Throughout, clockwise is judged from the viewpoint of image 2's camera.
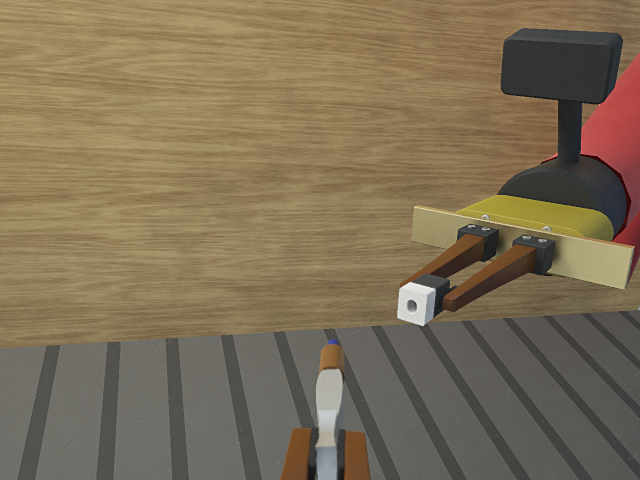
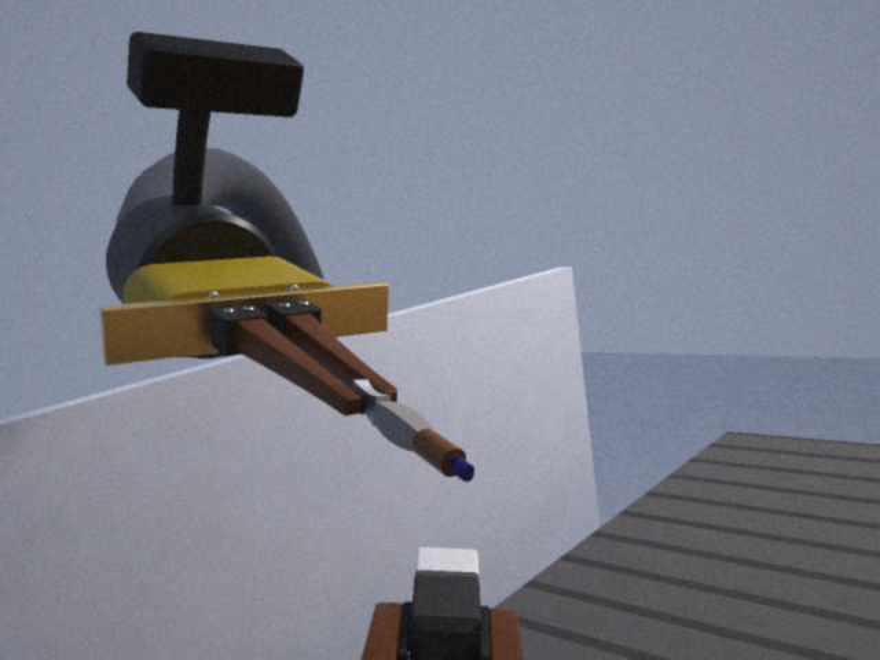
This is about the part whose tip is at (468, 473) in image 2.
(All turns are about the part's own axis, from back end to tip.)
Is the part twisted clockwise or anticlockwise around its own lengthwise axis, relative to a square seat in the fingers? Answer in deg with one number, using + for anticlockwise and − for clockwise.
-7
